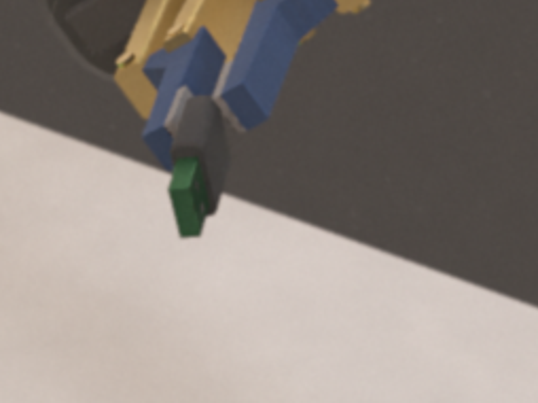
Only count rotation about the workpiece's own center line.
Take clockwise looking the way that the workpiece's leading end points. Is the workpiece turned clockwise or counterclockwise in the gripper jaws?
Counterclockwise
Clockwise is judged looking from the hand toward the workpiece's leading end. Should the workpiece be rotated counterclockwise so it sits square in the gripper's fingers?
No
